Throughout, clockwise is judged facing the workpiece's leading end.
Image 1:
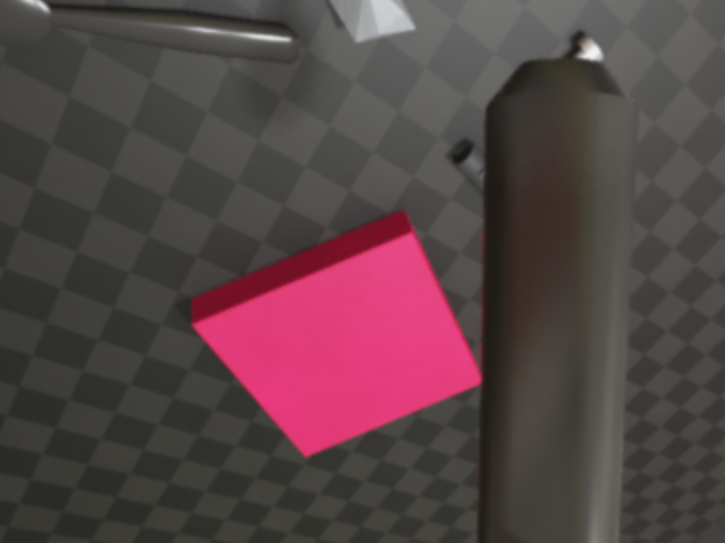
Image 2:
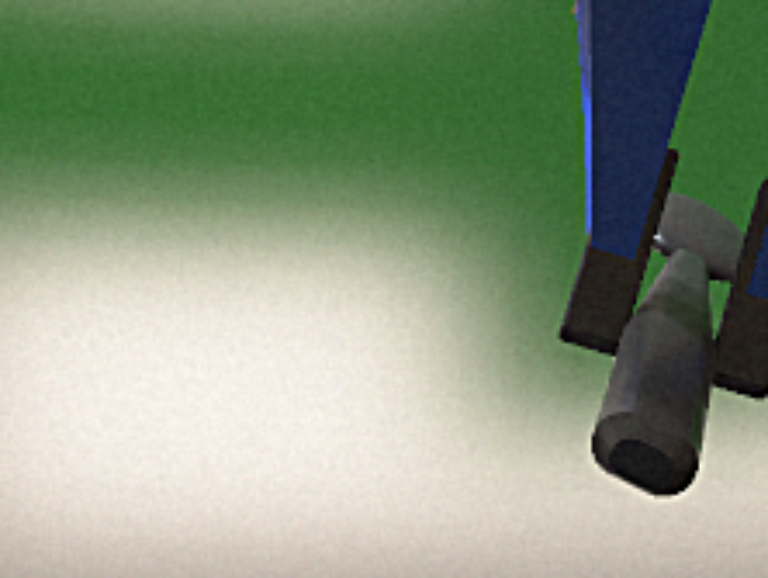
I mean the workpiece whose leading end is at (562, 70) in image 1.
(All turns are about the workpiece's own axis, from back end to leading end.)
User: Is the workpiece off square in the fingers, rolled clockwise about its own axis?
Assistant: yes

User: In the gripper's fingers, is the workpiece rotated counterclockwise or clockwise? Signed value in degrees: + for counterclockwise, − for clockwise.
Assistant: -11

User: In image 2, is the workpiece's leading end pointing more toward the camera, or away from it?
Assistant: toward

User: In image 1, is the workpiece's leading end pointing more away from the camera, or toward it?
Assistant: away
